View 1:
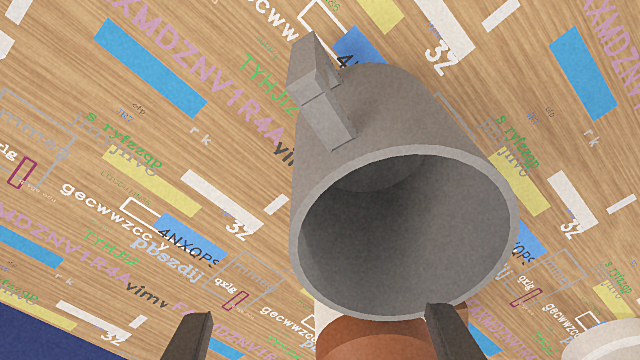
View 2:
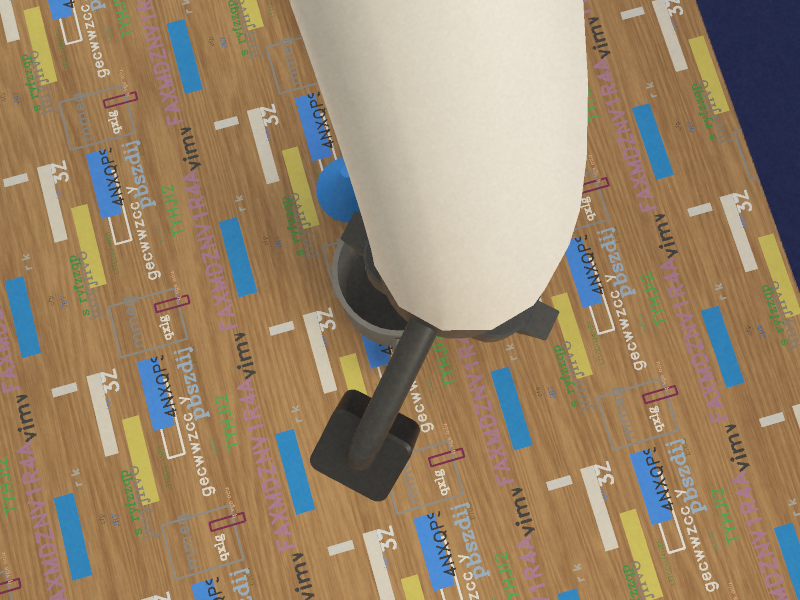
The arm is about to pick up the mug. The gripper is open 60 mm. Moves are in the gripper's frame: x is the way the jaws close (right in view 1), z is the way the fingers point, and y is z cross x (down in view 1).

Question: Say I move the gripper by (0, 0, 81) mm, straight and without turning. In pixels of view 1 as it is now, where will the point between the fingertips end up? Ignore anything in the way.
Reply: (314, 169)

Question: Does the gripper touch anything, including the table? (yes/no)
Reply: no

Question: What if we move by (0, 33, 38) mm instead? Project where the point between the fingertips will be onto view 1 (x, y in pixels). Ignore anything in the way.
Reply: (318, 289)

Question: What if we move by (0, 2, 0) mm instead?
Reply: (319, 318)
